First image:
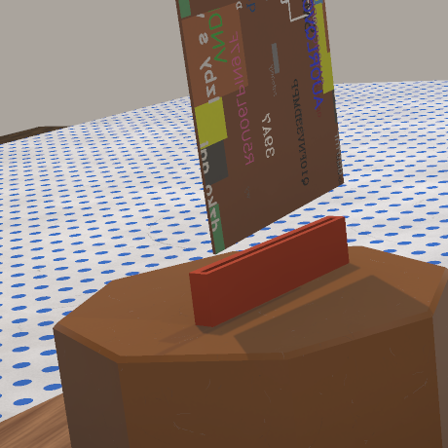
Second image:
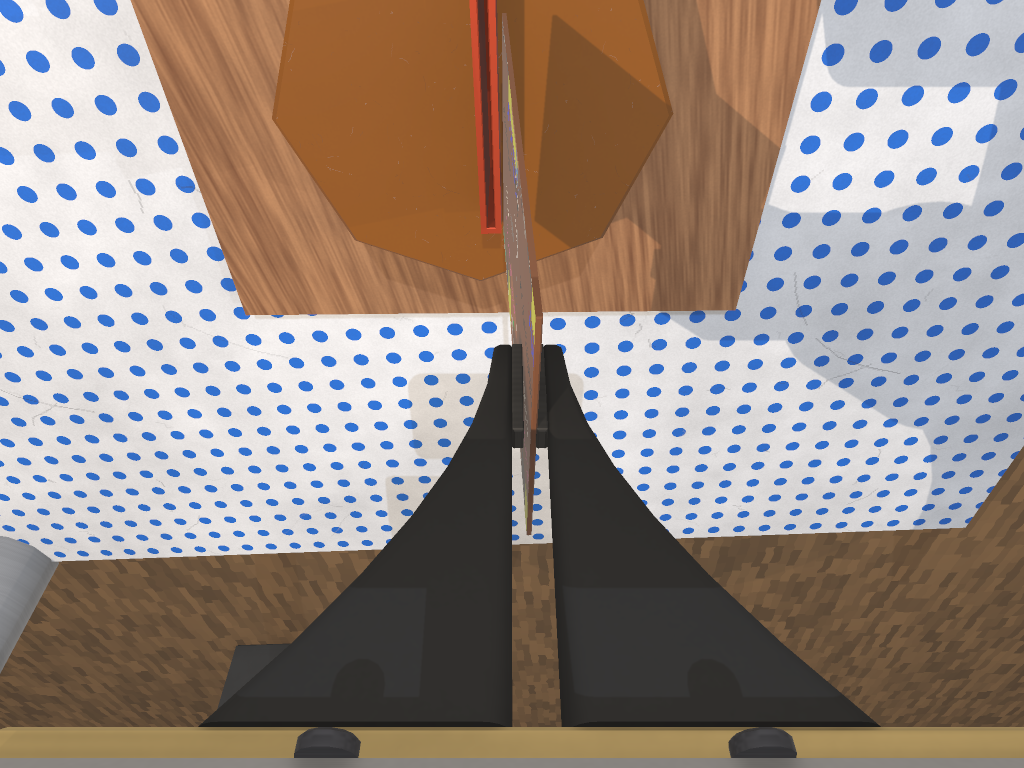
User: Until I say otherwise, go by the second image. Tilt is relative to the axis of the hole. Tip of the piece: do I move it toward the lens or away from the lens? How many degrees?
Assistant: Away from the lens, 6°

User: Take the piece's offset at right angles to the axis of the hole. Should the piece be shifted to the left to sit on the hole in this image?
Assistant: Yes

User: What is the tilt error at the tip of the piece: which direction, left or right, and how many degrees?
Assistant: Left, 3°

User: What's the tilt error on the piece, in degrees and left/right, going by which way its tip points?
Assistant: 3° left
